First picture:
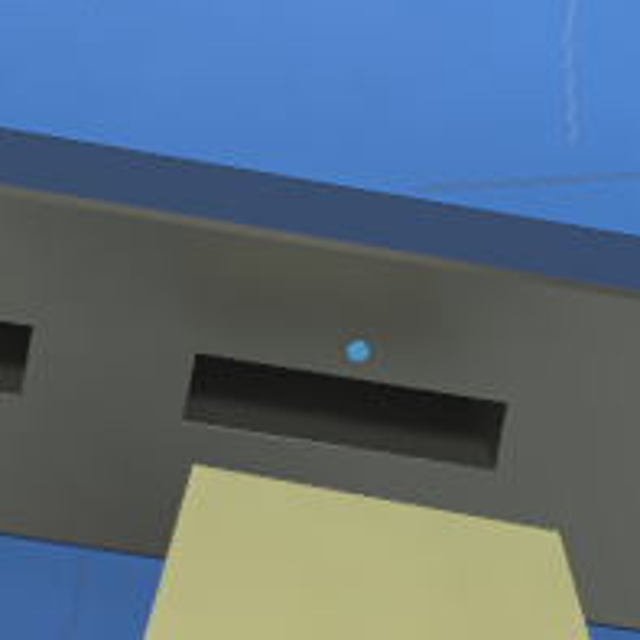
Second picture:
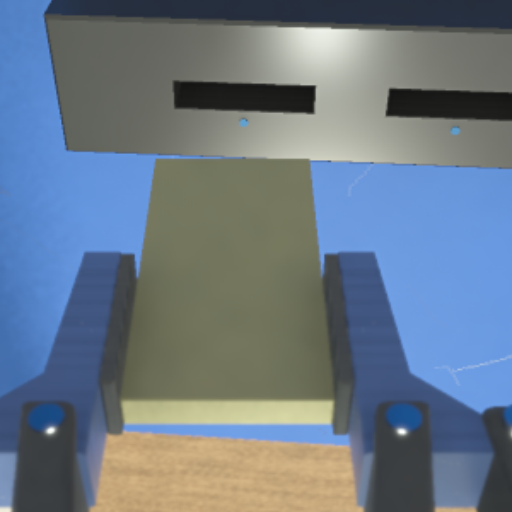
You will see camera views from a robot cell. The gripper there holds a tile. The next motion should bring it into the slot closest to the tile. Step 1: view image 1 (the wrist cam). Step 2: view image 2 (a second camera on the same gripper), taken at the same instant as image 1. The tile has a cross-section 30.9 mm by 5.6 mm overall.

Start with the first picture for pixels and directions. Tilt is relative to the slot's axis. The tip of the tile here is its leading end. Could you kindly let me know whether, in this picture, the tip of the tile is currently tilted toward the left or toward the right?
The tip is tilted toward the right.
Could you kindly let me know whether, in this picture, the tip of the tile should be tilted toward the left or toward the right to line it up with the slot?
The tip should be tilted toward the left.
